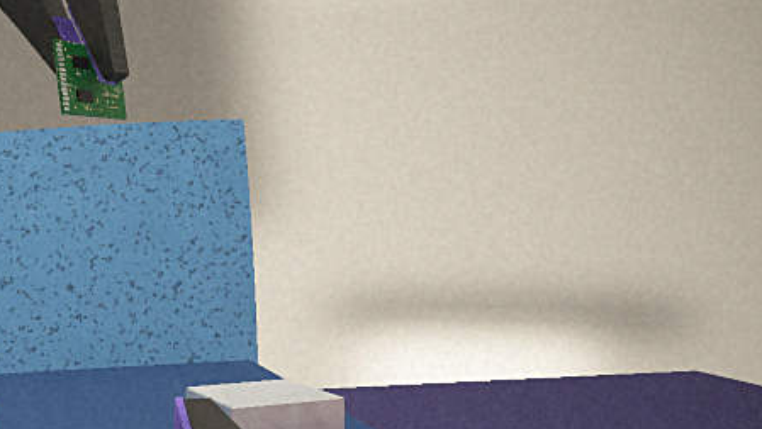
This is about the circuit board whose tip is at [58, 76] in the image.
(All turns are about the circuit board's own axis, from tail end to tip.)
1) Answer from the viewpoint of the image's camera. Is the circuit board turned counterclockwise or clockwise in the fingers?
Clockwise
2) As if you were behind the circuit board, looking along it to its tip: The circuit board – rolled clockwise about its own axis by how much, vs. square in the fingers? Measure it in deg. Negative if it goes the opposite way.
-17.5
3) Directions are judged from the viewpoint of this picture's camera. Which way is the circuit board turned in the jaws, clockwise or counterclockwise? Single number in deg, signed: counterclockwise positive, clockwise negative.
-17.5
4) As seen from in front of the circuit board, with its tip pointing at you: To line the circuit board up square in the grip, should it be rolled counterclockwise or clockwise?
Counterclockwise
